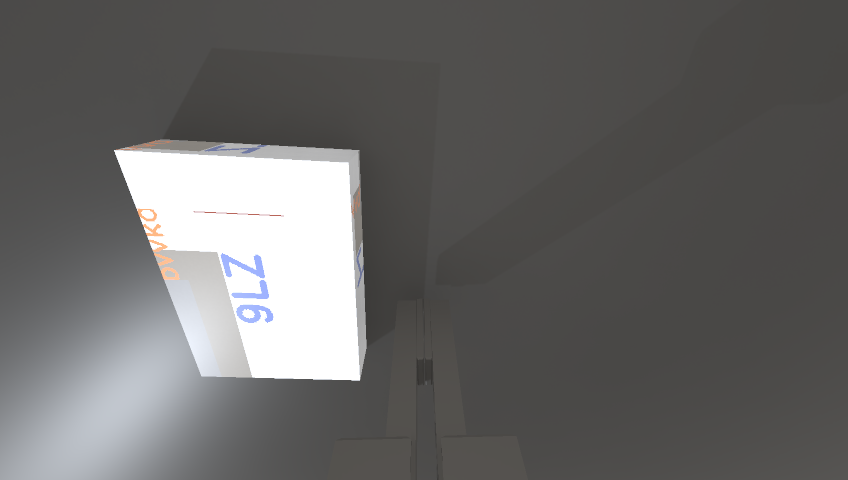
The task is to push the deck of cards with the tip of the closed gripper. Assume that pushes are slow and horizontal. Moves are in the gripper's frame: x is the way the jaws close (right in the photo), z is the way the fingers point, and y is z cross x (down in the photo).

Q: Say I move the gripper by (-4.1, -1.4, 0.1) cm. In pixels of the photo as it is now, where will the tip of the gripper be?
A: (308, 283)

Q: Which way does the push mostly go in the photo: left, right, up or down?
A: left

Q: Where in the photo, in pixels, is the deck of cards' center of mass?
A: (272, 274)

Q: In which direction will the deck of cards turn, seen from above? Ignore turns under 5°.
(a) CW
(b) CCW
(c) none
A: c
